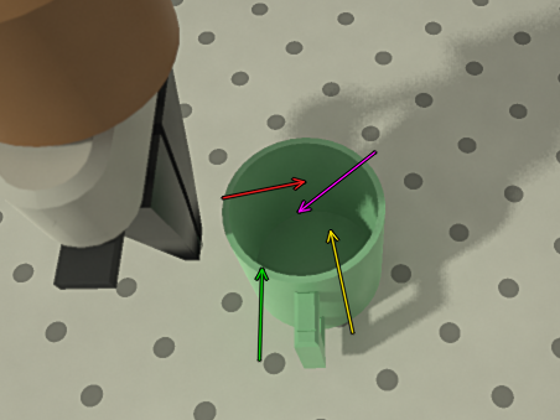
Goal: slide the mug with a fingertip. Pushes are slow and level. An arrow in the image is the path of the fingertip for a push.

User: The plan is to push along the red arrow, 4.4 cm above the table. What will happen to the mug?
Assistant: It slides, and turns clockwise by about 35° (seen from above).
